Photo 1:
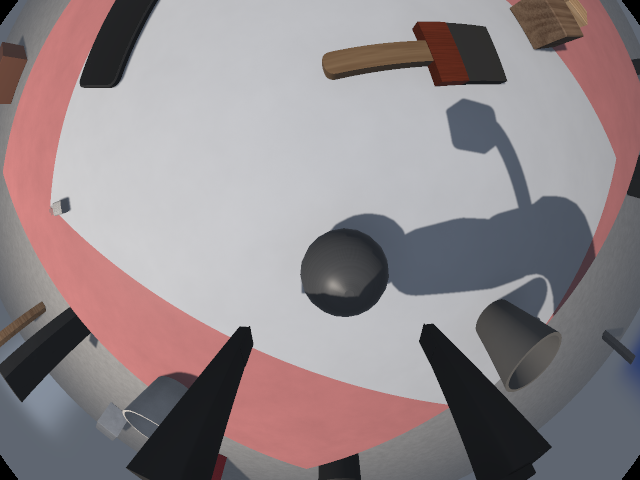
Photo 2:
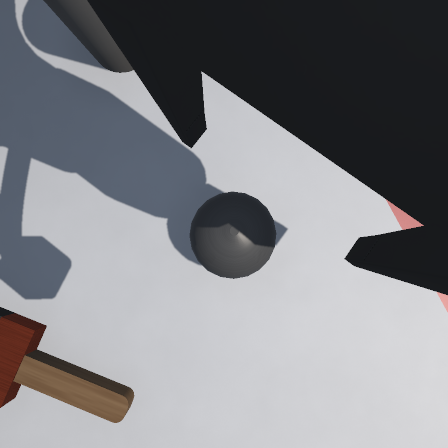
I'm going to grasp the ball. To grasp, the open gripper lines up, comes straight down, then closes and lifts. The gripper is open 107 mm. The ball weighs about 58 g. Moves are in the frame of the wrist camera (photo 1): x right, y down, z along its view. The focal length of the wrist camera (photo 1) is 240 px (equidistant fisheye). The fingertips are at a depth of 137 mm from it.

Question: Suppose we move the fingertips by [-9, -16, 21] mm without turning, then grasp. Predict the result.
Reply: A finger catches its edge, and pushes it aside.

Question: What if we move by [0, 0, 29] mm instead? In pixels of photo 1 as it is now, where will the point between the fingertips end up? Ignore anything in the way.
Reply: [335, 322]

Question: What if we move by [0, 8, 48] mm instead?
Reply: [333, 323]

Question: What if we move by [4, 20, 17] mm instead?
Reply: [342, 353]

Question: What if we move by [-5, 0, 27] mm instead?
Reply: [328, 323]

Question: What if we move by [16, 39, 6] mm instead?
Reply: [360, 384]

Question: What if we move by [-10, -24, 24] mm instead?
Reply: [321, 291]

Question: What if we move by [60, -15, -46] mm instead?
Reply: [472, 335]
